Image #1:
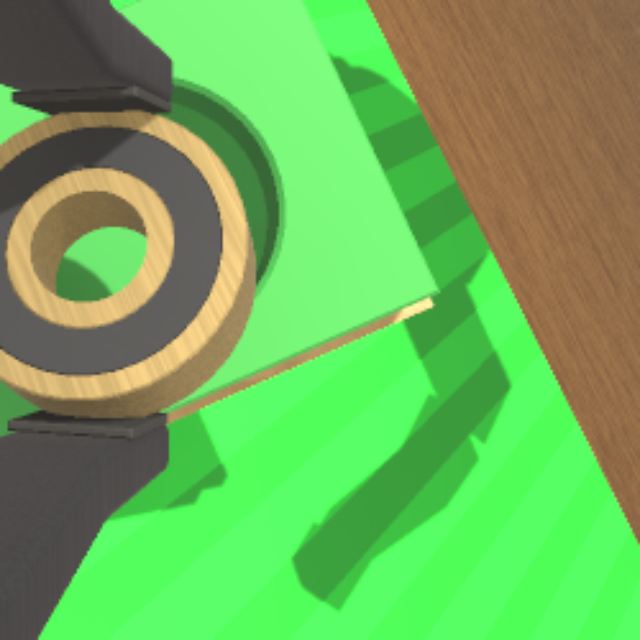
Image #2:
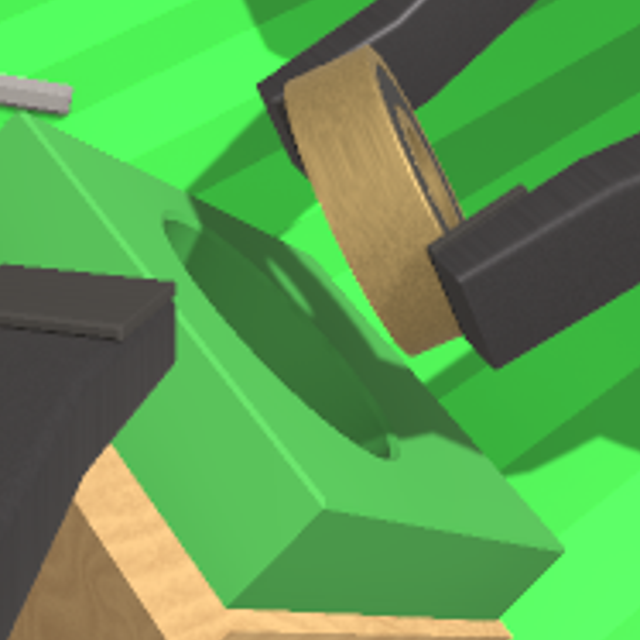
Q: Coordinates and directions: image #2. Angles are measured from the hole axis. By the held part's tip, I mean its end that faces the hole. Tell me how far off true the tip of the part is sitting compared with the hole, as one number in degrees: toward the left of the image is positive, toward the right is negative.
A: 21°
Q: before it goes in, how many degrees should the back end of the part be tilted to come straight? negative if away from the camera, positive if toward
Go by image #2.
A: -2°
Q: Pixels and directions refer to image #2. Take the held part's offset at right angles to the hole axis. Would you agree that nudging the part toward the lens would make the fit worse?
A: No
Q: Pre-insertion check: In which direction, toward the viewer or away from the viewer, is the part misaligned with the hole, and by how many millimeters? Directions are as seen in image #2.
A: Away from the viewer, 13.0 mm
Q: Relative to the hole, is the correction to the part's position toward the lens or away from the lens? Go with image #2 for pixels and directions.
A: Toward the lens
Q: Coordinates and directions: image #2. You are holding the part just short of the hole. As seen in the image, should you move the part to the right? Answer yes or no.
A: Yes
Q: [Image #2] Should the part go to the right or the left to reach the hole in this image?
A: The right
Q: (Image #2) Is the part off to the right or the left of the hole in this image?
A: The left
